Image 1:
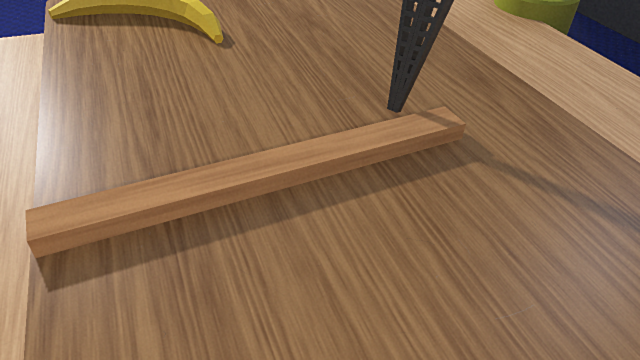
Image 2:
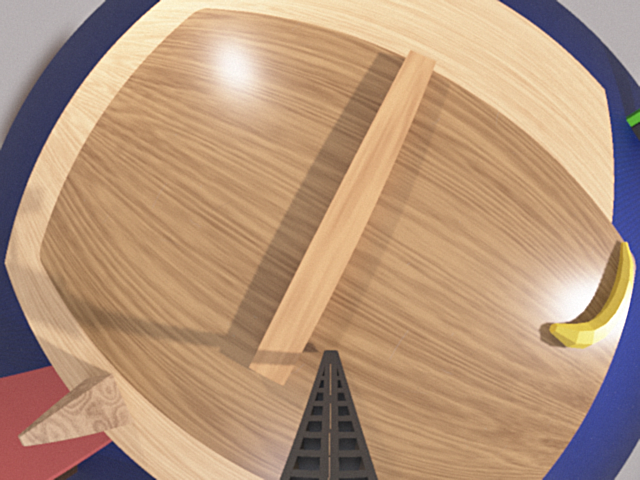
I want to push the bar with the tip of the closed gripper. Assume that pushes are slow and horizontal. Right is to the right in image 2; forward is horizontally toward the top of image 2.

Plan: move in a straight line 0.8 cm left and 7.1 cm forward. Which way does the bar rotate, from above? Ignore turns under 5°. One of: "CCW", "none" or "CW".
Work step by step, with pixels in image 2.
The push goes from [330, 354] to [318, 243].
In image 2, it goes mostly up.
The center of mass is at [362, 185].
The push's line passes left of the center of mass.
Pushing up, left of the center of mass, turns it clockwise.
Answer: CW
